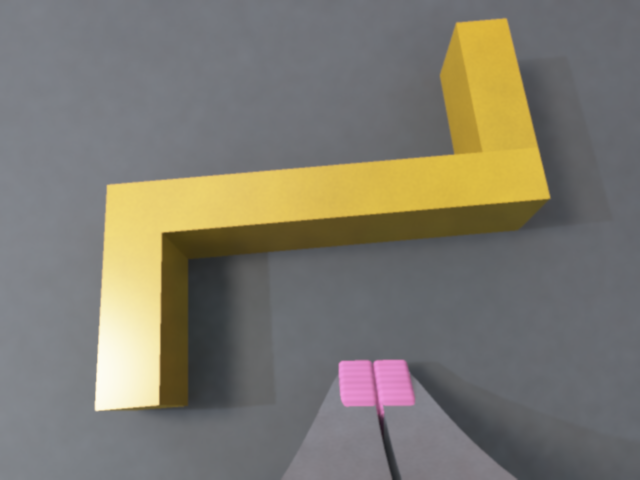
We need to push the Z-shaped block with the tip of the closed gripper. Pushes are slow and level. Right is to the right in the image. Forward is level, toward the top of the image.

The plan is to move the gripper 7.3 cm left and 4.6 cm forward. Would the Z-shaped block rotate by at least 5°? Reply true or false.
true

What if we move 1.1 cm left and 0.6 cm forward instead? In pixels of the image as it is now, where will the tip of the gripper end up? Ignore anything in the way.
(330, 360)
